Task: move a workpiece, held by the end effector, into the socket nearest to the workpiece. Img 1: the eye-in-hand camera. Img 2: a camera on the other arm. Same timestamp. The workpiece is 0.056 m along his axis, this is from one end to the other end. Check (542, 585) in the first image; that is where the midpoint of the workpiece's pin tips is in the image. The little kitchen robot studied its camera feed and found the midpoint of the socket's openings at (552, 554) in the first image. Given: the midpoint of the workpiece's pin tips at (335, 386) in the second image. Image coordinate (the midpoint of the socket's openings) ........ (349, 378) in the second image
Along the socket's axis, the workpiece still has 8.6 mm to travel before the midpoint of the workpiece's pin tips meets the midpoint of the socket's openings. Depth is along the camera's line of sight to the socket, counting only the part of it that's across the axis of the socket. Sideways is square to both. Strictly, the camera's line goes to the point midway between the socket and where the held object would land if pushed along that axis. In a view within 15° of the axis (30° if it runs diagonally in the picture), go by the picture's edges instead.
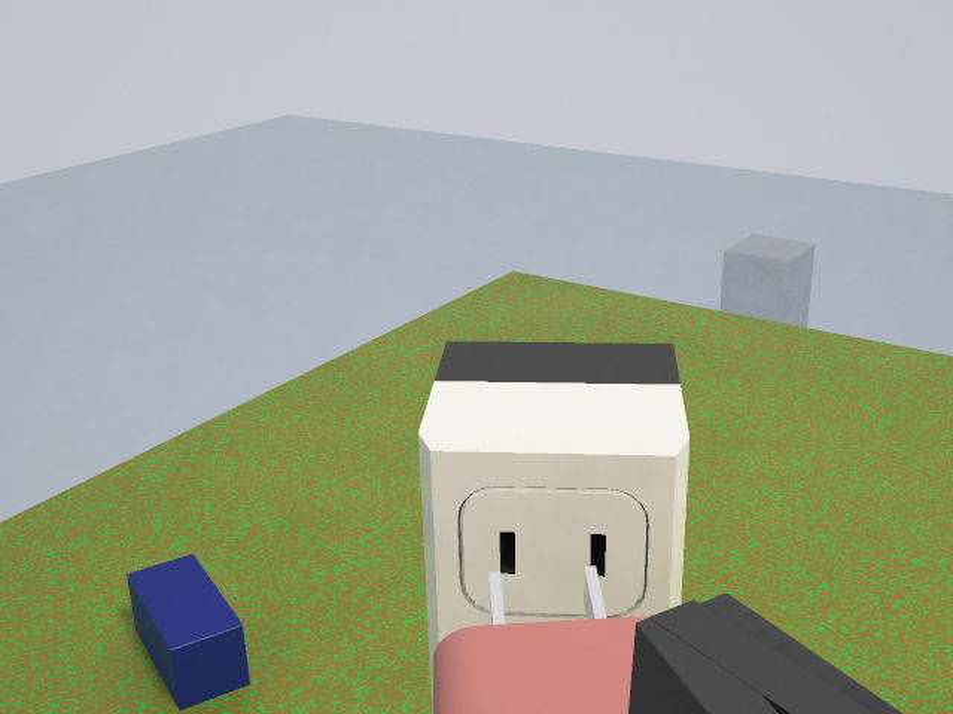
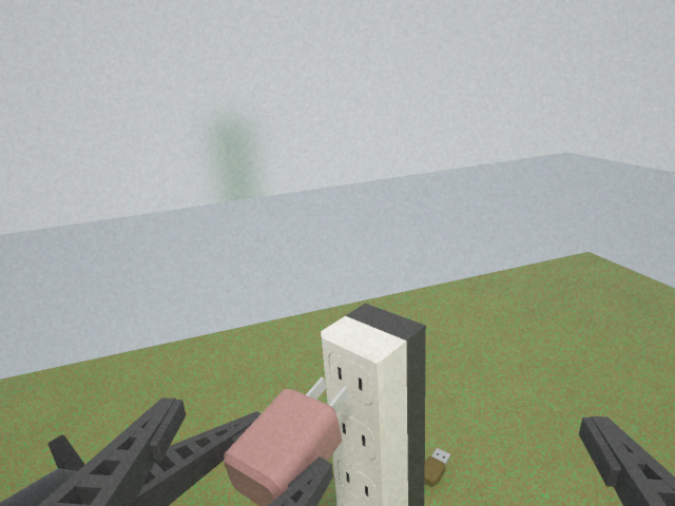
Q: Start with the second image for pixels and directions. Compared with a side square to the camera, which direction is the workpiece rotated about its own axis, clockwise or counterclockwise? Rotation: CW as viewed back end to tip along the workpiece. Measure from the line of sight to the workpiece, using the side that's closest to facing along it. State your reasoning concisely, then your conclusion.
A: Across its tip, its midline runs from (322, 381) to (348, 391)
Square to the camera, that would run from (323, 375) to (347, 397)
So it's rolled about 35° counterclockwise
=> Counterclockwise
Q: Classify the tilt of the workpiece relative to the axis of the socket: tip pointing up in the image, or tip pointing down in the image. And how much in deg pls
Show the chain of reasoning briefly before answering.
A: Tip at (335, 386)
50 mm back along its center line: (261, 476)
If it were straight, that would be at (246, 455)
The difference has a component of 26.2 px down in the image
At about 2.76 px/mm, that's 26.2 / 2.76 = 9.5 mm
Its back end leans asin(9.5 / 50) = 11° that way, so its tip points up in the image
=> 11 degrees up
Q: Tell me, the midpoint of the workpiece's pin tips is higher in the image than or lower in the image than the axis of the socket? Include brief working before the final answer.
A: Tip at (335, 386), socket at (349, 378)
Gap along the axis ≈ 8.6 mm
Pushed straight in, it lands at (347, 376)
Its miss has a component of 2.8 px up in the image
Scale that way ≈ 2.21 px/mm
Offset = 2.8 / 2.21 = 1.3 mm
=> Higher
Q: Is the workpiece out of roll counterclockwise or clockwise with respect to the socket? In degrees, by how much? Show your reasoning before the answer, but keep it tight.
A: Across its tip, its midline runs from (322, 381) to (348, 391)
Matched to the socket, that would run from (322, 381) to (348, 391)
So it's rolled about 0°
=> 0 degrees
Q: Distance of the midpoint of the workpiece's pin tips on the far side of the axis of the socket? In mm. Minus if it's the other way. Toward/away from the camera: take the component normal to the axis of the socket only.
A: 0.3
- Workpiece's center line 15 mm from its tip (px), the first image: (554, 668)
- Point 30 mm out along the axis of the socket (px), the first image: (544, 694)
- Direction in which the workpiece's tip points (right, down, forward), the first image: [-0.05, -0.50, 0.86]
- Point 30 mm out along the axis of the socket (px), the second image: (303, 415)
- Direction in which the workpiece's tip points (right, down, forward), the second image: [0.56, -0.46, 0.69]
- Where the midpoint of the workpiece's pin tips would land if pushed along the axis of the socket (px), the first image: (544, 550)
